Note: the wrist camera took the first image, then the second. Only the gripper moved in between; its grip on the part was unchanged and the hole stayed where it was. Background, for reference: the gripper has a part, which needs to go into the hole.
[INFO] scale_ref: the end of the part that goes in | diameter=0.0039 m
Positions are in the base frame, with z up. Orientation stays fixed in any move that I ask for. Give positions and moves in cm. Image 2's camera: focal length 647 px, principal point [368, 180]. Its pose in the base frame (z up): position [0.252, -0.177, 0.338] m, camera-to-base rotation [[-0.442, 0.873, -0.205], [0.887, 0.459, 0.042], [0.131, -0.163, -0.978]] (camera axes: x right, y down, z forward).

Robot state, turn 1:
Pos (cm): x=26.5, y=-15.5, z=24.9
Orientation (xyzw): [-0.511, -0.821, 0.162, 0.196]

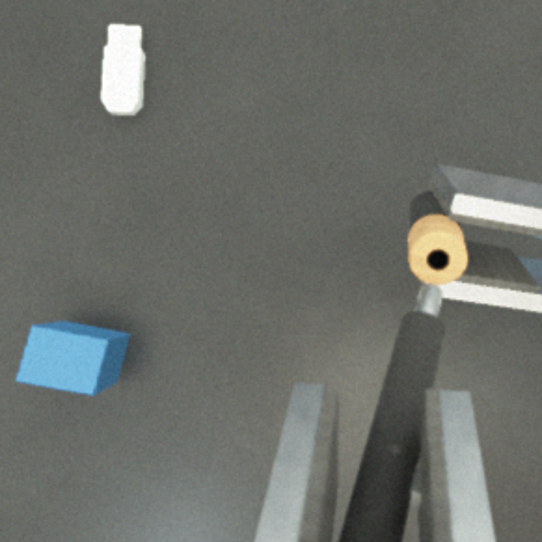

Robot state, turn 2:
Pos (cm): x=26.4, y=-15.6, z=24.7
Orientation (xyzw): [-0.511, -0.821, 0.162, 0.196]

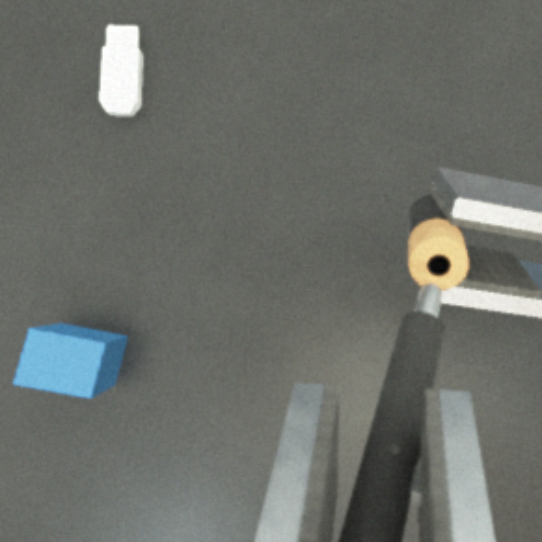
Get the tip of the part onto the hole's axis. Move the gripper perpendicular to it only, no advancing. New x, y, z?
x=26.3, y=-15.5, z=24.8
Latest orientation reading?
[-0.511, -0.821, 0.162, 0.196]
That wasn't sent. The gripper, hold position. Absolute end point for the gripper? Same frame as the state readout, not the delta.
x=26.4, y=-15.6, z=24.7
